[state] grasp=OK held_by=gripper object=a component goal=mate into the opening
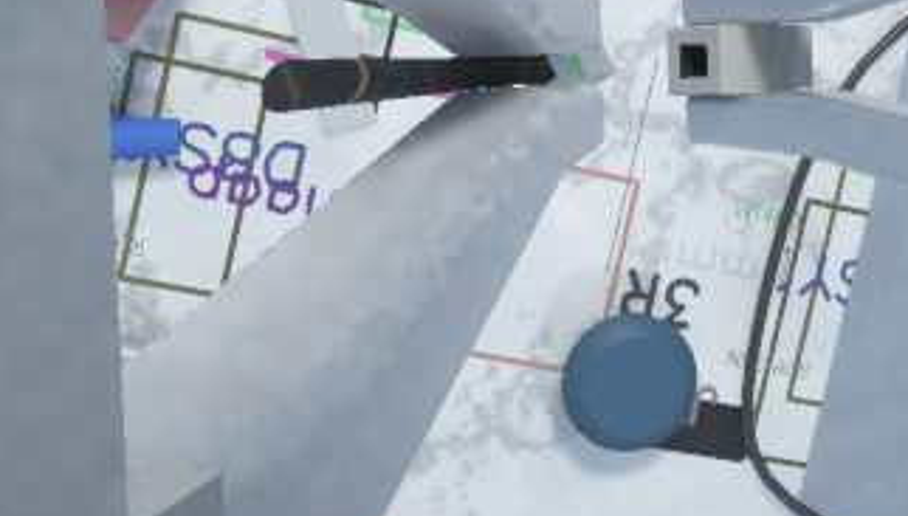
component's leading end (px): (597, 65)
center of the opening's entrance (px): (693, 60)
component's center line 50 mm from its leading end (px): (362, 81)
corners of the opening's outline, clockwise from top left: (678, 44), (706, 42), (708, 77), (679, 78)
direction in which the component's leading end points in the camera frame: [0.56, -0.06, 0.82]
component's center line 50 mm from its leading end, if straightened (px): (308, 75)
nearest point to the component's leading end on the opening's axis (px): (576, 64)
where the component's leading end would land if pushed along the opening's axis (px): (713, 61)
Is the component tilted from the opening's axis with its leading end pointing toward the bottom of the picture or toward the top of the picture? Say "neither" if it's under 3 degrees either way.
neither
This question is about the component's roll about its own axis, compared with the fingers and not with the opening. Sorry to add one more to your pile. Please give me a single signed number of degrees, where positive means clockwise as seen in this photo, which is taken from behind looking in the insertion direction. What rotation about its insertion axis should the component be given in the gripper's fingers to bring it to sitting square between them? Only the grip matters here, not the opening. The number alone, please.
26.7
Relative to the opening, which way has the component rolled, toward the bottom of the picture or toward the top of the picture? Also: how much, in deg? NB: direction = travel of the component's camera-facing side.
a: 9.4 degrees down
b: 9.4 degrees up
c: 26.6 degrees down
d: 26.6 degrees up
d
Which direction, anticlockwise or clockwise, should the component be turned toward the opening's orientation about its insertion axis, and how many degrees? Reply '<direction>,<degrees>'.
clockwise,26.6
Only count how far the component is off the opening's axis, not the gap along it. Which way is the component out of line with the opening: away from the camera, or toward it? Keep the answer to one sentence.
It is out of line toward the camera.
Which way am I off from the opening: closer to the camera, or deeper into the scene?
Closer to the camera.
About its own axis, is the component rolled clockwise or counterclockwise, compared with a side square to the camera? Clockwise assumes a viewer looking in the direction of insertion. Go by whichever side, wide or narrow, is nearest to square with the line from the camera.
counterclockwise
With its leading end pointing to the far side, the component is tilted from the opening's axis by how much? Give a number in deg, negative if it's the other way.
10.0
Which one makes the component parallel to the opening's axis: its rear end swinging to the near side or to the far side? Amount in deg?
far side, 10.0 degrees
